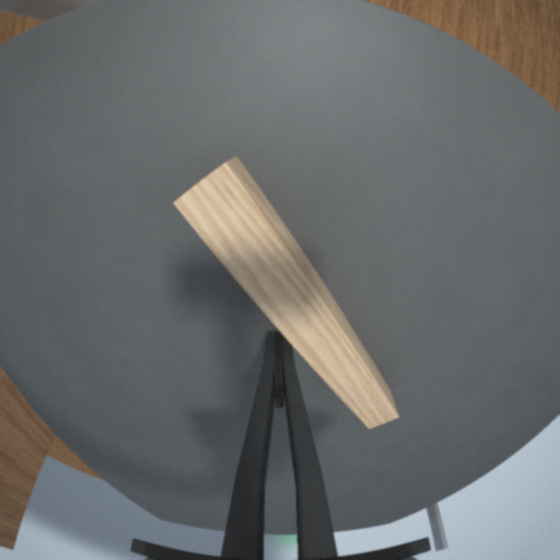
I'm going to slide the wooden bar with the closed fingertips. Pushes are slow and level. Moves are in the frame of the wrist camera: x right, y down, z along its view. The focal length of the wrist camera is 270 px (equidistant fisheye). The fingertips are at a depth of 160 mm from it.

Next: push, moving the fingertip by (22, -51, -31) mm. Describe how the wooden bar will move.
It slides, and turns clockwise by about 20° (seen from above).
